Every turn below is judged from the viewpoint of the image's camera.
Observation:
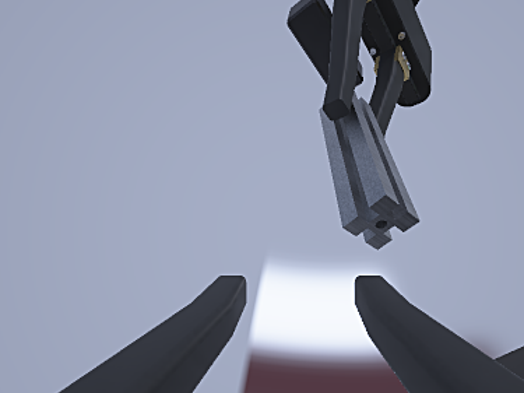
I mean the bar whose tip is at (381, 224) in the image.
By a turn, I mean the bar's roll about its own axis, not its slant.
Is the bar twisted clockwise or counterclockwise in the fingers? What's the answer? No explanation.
Counterclockwise
